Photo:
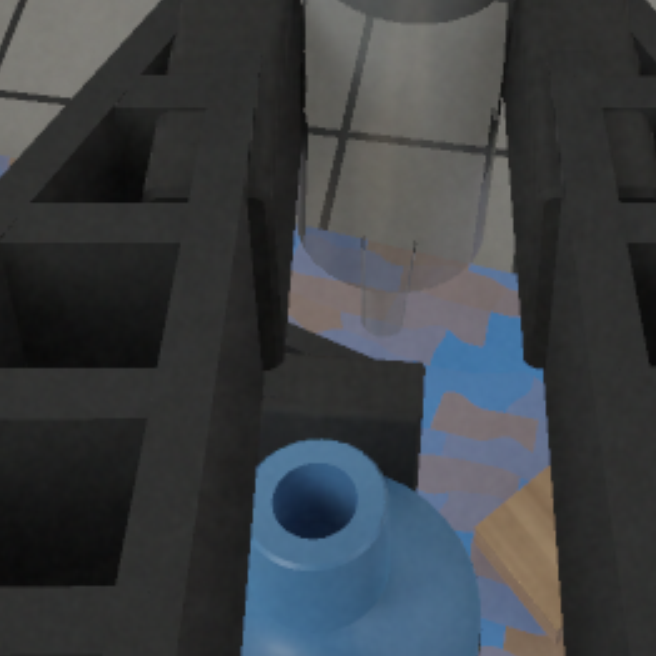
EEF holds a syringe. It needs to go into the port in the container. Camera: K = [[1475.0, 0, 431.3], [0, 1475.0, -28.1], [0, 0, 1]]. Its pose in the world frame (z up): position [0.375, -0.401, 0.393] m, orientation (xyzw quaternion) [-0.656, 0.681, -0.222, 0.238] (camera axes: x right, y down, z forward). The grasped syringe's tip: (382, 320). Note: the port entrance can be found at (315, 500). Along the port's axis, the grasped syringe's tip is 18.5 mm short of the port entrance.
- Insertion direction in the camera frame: [-0.01, 0.79, 0.61]
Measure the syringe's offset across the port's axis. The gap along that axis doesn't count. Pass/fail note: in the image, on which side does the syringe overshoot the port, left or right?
Right
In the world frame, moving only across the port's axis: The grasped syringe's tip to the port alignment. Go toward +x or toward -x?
-x
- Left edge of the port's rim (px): (272, 502)
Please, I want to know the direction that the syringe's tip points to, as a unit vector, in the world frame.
[-0.26, 0.11, -0.96]
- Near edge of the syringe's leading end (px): (383, 337)
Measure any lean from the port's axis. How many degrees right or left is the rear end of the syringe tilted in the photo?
3.5° right.
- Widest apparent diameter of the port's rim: 86 px
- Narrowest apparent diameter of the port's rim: 75 px
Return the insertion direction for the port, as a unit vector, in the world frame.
[-0.25, 0.05, -0.97]
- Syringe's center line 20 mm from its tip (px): (394, 171)
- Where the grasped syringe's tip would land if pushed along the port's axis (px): (384, 436)
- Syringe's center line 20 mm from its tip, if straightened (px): (381, 173)
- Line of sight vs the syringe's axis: 39.9°
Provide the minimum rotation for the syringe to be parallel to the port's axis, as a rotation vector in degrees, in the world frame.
[-3, -1, 1]
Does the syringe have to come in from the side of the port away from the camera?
Yes
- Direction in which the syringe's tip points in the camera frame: [-0.07, 0.80, 0.60]
